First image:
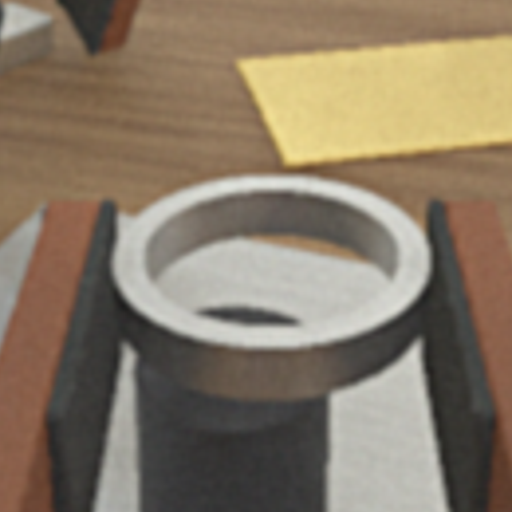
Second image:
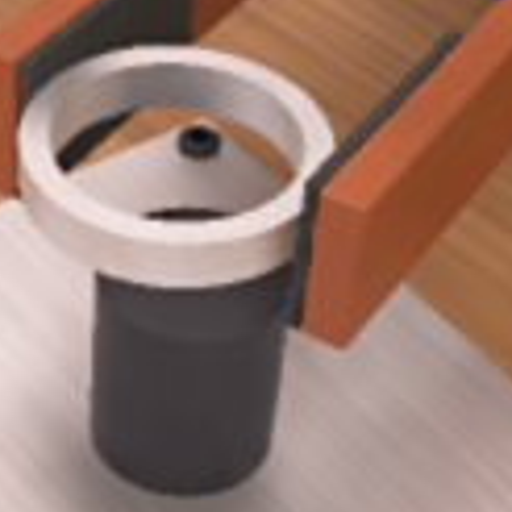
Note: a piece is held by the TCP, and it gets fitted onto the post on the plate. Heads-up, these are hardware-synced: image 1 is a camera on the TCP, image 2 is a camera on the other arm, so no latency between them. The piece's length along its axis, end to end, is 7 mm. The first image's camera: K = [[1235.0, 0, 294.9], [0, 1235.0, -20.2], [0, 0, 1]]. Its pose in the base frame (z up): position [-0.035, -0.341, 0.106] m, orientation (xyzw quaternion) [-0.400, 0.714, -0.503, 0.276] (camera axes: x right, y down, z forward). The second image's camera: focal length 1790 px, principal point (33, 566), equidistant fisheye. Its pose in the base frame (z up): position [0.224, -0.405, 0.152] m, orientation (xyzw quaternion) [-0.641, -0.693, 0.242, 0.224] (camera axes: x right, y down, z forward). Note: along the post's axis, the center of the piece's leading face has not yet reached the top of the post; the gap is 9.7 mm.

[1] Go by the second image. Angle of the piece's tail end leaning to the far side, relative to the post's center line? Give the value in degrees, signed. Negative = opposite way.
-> -1
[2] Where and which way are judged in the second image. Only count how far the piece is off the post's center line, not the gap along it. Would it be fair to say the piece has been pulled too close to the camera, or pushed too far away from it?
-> pushed
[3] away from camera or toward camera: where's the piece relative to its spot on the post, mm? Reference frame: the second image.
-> away from camera, 4 mm
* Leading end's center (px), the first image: (272, 302)
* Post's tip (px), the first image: (232, 363)
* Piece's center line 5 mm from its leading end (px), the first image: (272, 263)
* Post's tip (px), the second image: (195, 271)
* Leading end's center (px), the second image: (174, 183)
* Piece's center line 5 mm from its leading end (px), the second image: (176, 149)
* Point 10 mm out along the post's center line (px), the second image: (200, 204)
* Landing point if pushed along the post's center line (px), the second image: (169, 247)
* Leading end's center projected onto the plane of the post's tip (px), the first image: (271, 373)
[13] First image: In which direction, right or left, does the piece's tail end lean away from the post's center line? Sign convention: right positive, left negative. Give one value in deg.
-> 0
